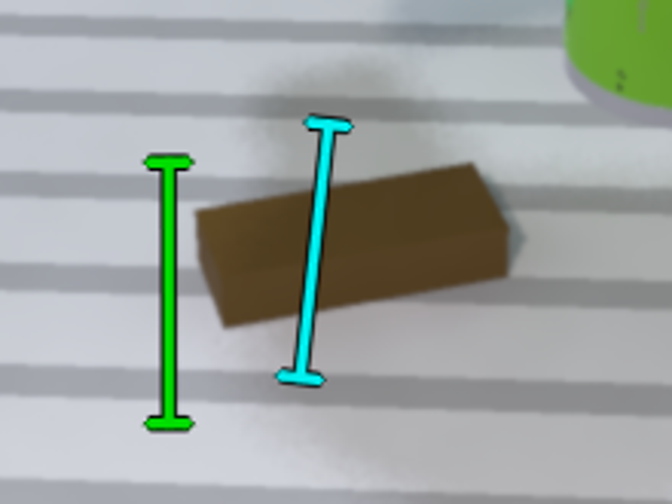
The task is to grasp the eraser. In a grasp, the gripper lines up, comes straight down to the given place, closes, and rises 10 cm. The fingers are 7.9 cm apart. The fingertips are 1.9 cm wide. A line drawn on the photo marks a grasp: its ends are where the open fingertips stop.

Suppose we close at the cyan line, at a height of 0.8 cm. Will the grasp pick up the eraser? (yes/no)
yes
